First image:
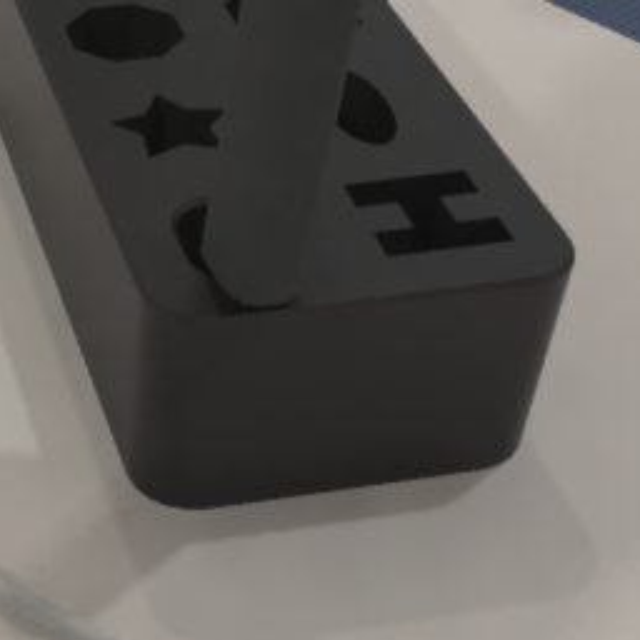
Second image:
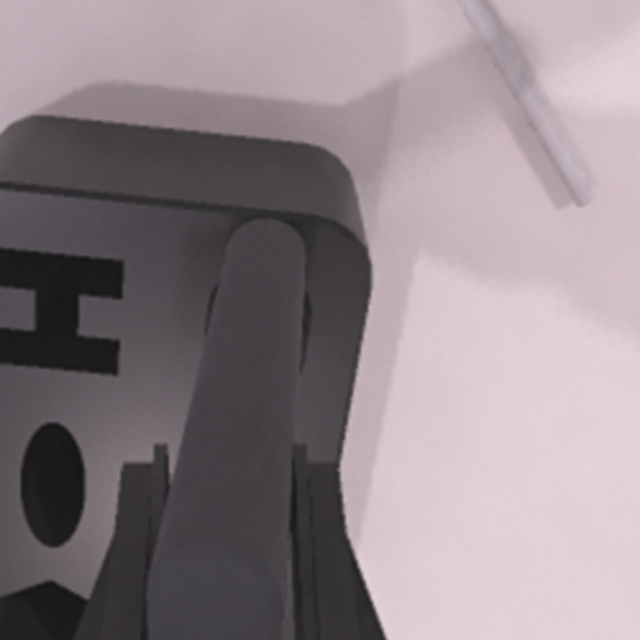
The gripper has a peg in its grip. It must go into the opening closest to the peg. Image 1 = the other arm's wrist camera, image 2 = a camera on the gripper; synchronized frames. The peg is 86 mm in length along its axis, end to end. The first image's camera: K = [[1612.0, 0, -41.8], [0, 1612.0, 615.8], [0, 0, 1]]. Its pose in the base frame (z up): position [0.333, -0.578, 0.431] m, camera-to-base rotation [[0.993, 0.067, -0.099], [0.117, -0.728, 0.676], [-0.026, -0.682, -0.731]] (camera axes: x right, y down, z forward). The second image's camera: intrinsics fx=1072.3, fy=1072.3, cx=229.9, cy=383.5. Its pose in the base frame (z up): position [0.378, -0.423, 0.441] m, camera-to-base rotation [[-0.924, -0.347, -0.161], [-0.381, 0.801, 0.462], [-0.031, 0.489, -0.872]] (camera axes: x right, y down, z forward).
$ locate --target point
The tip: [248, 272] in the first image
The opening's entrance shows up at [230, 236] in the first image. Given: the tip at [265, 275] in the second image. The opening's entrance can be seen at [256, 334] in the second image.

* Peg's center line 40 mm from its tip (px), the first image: [293, 35]
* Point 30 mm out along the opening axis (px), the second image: [254, 426]
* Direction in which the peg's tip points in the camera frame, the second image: [0.09, -0.48, 0.87]
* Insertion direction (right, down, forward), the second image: [0.03, -0.49, 0.87]
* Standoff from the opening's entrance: 0 mm
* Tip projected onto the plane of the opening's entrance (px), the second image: [265, 274]
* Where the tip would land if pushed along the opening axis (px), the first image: [248, 275]
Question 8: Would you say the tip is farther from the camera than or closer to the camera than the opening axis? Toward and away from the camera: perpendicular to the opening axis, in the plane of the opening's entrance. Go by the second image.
Closer
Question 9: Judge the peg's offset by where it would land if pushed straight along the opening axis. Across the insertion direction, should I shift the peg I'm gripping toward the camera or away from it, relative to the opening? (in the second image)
I should shift it away from the camera.
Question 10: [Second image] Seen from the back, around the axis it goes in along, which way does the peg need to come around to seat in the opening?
Clockwise
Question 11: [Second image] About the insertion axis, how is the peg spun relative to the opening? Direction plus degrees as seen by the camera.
CCW 6°
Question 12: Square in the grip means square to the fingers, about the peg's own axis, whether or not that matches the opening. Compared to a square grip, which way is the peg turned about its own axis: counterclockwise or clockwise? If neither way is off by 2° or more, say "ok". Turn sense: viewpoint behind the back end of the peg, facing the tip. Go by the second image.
ok
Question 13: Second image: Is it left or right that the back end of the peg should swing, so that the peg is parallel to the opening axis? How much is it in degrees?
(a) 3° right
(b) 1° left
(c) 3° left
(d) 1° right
a
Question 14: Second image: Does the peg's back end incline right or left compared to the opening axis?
Left
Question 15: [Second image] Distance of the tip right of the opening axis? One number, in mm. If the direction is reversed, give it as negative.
1
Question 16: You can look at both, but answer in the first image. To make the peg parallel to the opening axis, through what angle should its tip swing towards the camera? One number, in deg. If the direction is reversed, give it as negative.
-1
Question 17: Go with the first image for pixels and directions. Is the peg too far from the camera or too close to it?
Too close to the camera, by 10 mm.
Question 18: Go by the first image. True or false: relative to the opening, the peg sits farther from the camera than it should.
False
